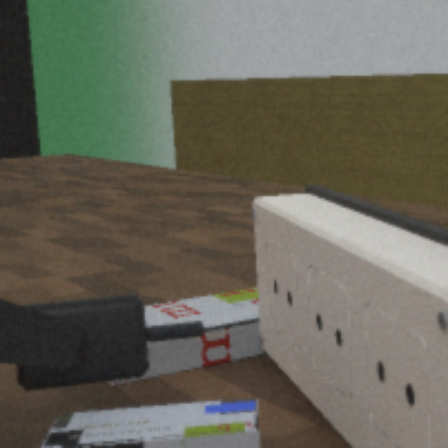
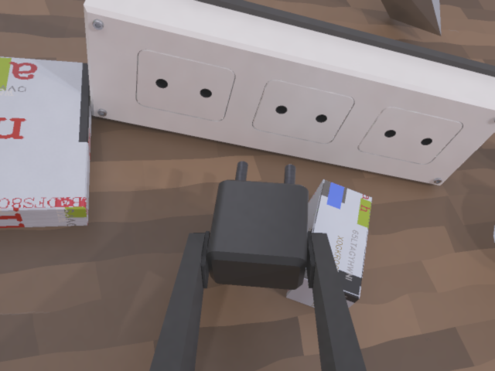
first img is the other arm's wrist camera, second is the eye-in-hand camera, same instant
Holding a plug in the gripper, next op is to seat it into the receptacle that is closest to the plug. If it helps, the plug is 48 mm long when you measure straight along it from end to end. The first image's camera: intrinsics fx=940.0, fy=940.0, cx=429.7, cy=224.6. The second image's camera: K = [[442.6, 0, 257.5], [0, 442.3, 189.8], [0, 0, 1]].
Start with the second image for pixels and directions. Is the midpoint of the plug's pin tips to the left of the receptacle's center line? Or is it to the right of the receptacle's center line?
Left

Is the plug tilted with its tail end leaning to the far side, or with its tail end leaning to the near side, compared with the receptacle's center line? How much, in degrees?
Near side, 1 deg

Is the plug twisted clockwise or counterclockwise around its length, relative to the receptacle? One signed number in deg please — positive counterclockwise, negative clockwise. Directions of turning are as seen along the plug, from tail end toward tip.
14

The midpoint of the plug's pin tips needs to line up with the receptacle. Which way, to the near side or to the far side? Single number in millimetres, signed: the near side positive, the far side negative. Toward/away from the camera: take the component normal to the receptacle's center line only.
-5.4

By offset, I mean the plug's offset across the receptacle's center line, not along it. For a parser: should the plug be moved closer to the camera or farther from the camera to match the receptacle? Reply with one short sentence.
It should be moved farther from the camera.

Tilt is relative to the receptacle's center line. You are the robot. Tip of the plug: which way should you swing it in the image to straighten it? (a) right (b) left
b

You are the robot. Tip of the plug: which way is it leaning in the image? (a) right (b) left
a
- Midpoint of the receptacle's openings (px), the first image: (328, 329)
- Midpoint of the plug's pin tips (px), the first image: (199, 328)
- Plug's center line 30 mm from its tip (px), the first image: (89, 340)
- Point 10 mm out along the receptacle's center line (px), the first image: (294, 334)
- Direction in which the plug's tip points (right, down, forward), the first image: [0.94, -0.07, 0.34]
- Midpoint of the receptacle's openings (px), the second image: (301, 114)
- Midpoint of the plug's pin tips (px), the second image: (266, 165)
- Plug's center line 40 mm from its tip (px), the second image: (257, 254)
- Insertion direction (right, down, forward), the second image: [0.04, -0.81, 0.58]
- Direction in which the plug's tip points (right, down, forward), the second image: [0.09, -0.80, 0.59]
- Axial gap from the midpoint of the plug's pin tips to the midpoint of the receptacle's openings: 34.1 mm
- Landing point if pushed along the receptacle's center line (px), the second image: (269, 105)
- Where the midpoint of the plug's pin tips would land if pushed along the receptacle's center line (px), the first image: (313, 314)

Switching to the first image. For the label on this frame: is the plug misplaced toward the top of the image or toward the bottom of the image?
Top

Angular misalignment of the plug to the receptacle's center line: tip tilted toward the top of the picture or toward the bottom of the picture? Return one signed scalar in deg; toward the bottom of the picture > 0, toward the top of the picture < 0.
1
